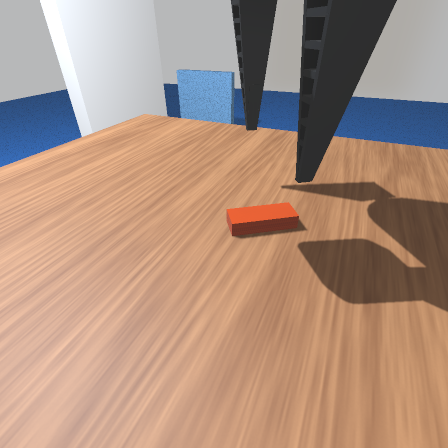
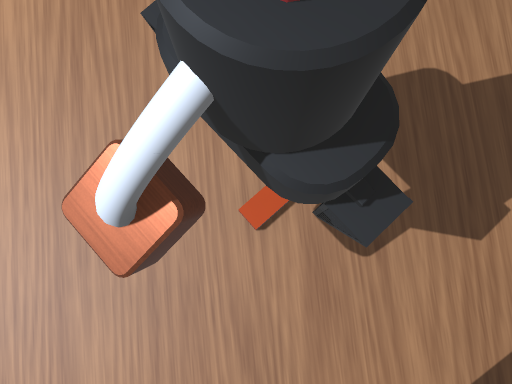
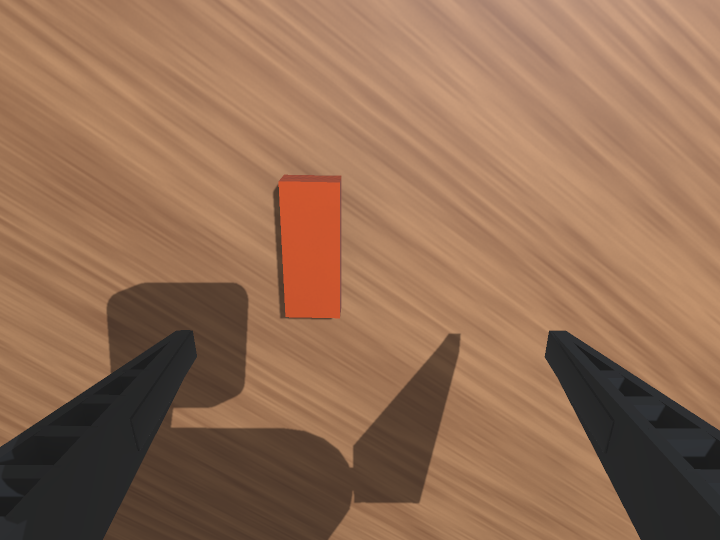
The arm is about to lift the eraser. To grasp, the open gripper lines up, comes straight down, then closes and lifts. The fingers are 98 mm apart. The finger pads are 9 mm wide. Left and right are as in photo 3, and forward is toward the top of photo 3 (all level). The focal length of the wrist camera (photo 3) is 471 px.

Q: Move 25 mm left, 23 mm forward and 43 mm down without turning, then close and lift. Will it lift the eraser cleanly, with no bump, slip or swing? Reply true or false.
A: true

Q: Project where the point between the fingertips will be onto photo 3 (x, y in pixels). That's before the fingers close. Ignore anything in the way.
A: (296, 218)

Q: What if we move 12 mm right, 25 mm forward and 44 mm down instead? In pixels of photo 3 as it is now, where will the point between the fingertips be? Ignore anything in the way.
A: (405, 213)

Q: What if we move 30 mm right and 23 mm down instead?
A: (462, 307)

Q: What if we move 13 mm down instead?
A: (369, 321)

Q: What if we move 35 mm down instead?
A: (369, 290)
